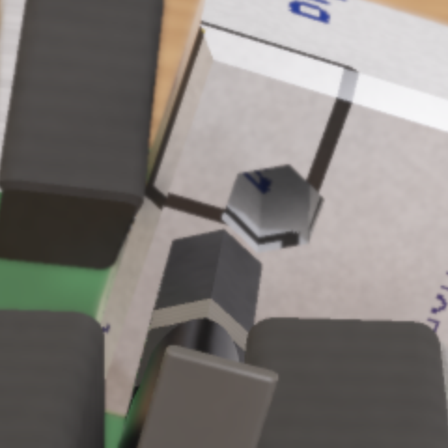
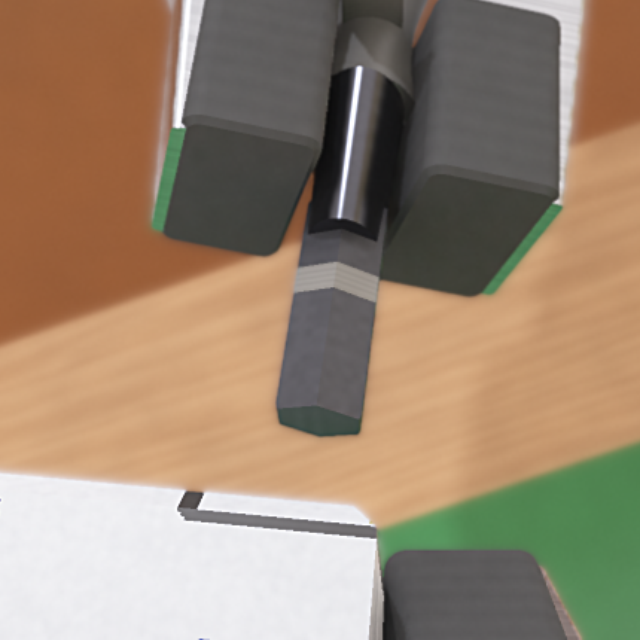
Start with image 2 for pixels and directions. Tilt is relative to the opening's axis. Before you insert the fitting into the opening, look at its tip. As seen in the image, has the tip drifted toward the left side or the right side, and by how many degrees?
The left side, 2 degrees
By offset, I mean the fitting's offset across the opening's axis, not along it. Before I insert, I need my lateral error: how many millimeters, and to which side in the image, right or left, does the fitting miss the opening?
4 mm, right
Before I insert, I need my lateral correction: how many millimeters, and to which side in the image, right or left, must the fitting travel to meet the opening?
4 mm, left
